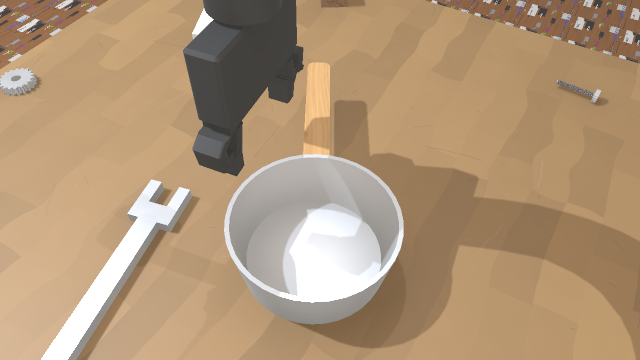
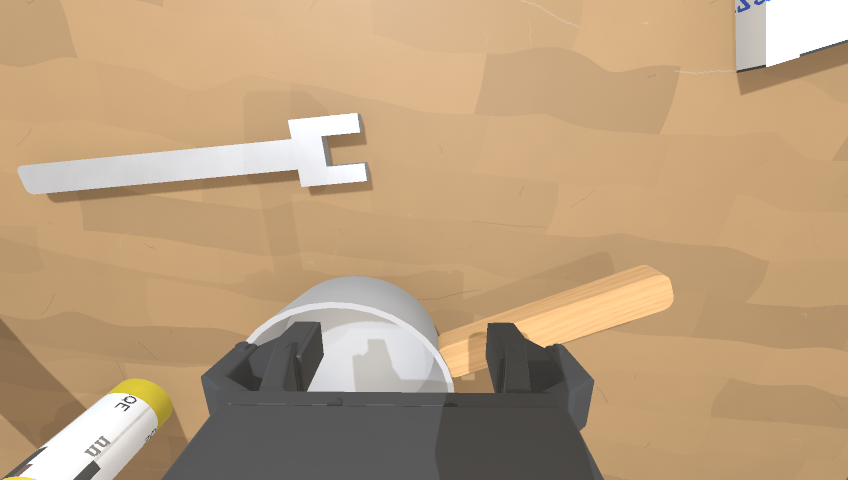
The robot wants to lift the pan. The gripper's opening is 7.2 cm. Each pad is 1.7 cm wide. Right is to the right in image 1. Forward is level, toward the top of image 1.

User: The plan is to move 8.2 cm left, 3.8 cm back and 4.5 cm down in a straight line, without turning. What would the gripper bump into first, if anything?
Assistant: Nothing
